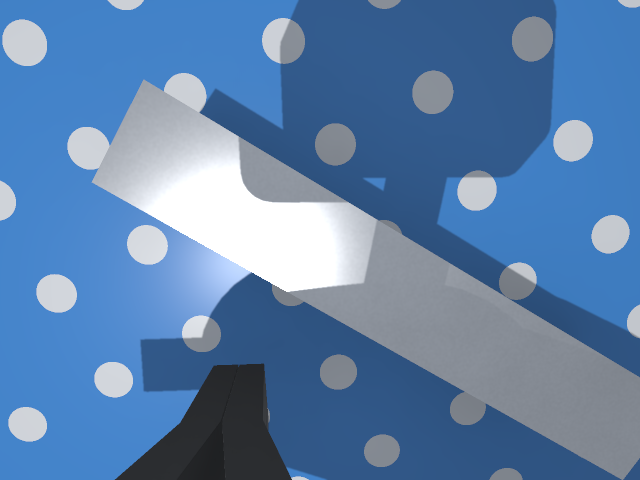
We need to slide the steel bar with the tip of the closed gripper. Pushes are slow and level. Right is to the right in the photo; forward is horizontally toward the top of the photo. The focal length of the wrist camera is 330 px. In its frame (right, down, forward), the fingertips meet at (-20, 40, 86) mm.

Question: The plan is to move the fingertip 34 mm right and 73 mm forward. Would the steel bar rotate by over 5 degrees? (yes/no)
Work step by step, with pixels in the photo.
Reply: The push goes from (241, 392) to (378, 101).
In the photo, it goes mostly up.
The center of mass is at (391, 282).
The push's line passes left of the center of mass.
Pushing up, left of the center of mass, turns it clockwise.
Answer: yes

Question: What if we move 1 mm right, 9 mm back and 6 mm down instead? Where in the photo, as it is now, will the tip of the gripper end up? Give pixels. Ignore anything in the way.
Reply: (249, 407)
